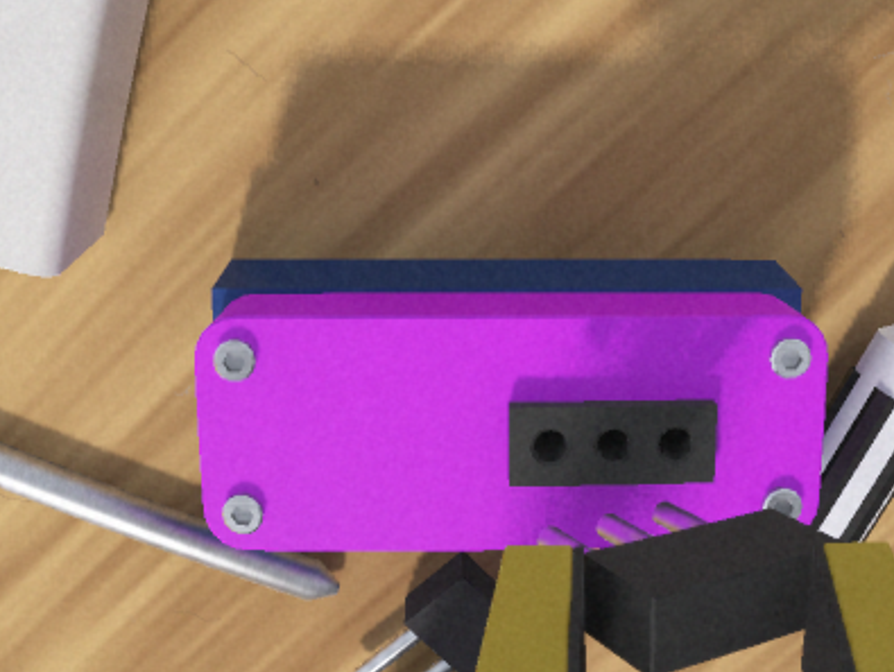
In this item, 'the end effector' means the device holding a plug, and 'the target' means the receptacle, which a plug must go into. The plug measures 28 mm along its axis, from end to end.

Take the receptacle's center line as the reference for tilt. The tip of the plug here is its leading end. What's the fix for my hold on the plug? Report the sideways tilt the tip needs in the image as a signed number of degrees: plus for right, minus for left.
23°
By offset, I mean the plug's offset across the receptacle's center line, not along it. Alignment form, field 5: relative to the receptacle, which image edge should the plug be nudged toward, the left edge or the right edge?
Right edge
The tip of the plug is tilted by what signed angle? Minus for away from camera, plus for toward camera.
+10°
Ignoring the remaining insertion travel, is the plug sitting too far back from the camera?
Yes.
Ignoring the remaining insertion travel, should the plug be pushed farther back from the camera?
No.
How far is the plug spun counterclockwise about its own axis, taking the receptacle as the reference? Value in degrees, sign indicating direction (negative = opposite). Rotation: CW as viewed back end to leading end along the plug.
1
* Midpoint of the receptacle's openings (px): (613, 446)
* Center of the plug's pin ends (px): (607, 525)
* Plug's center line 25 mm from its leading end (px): (736, 599)
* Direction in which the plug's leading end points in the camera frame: [-0.54, -0.16, 0.83]
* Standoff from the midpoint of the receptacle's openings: 11.5 mm
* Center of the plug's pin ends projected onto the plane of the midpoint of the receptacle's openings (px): (597, 494)
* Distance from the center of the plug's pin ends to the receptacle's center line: 6.7 mm
